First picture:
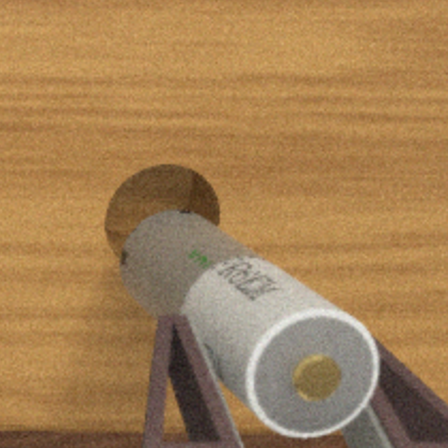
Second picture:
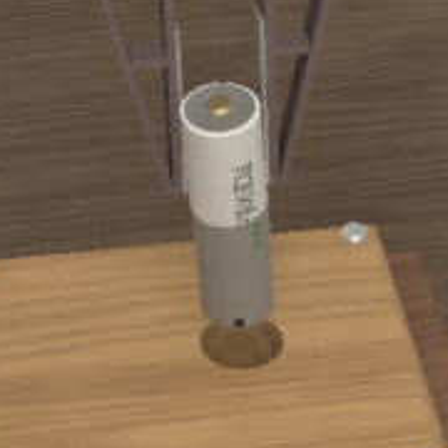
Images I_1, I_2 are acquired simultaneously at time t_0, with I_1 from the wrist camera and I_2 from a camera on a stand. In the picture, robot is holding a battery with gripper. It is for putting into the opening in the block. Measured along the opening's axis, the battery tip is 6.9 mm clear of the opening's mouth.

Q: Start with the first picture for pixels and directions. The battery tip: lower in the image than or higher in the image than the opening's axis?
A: Lower

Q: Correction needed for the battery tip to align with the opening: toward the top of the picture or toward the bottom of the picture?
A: Up

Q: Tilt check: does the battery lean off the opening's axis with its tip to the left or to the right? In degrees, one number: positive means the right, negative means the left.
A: -4

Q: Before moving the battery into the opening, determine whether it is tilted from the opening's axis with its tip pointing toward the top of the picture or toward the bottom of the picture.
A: Down
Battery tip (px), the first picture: (170, 260)
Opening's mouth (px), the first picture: (162, 220)
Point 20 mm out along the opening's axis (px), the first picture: (195, 269)
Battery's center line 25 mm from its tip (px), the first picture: (233, 310)
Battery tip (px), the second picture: (238, 302)
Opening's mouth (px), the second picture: (241, 341)
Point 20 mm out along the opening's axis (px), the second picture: (240, 260)
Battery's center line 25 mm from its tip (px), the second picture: (229, 208)
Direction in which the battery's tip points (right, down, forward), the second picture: [0.10, 0.75, 0.65]
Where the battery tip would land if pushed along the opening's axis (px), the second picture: (238, 329)
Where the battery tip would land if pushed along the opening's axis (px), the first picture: (159, 243)
